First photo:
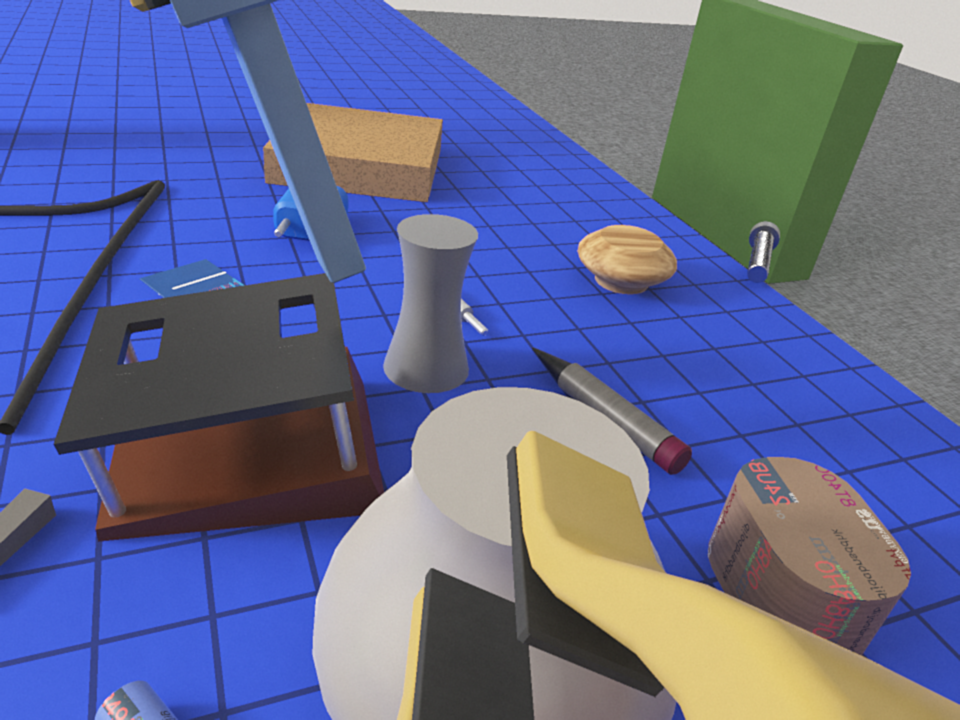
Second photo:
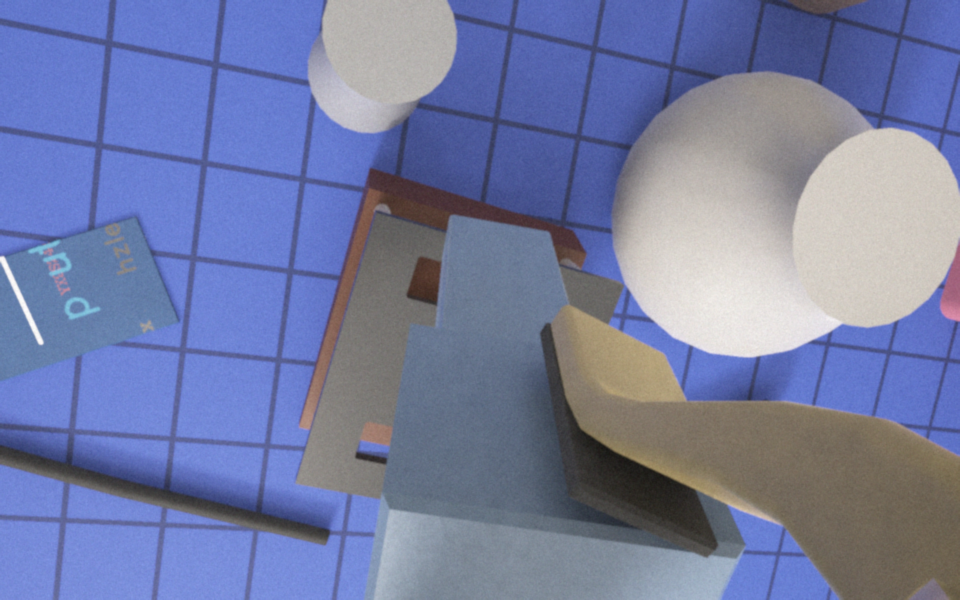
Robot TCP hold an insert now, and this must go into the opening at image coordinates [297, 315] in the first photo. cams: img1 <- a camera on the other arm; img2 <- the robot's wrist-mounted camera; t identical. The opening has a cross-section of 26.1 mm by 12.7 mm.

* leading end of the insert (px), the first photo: (342, 266)
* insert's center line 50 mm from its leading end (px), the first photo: (287, 122)
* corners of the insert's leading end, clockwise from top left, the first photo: (321, 261), (349, 251), (364, 271), (334, 283)
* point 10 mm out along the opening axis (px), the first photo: (291, 290)
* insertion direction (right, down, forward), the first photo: [0.04, 0.80, 0.59]
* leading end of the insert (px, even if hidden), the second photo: (495, 244)
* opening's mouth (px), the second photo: (455, 288)
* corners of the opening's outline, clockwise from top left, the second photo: (418, 255), (505, 279), (491, 320), (405, 297)
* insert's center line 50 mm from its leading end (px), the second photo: (503, 339)
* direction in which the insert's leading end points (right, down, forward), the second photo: [0.00, -0.44, 0.90]
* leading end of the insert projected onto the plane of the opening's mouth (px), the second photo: (482, 229)
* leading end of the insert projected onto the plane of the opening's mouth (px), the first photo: (349, 309)

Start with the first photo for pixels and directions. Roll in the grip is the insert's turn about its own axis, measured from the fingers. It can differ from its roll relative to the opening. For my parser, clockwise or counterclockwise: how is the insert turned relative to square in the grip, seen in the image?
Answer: counterclockwise

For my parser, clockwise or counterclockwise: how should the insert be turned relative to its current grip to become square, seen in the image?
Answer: clockwise

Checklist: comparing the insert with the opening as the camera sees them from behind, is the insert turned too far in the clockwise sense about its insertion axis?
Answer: No

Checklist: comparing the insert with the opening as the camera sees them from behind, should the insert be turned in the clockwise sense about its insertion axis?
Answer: Yes

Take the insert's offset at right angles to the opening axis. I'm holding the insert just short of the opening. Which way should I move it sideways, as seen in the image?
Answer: Left.

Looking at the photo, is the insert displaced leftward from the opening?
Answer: No

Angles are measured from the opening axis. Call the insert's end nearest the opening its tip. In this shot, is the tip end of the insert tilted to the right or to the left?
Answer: It's tilted to the right.

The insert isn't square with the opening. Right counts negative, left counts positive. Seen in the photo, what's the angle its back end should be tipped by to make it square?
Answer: -10°

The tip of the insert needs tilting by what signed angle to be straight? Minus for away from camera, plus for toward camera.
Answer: -8°

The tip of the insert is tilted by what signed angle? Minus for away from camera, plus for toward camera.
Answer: +8°

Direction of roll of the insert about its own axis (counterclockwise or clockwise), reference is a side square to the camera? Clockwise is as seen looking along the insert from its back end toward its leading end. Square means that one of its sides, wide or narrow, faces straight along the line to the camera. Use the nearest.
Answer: counterclockwise

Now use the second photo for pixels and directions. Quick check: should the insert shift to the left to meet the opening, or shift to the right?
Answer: It should shift to the left.

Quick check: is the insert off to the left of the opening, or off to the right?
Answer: It's off to the right.
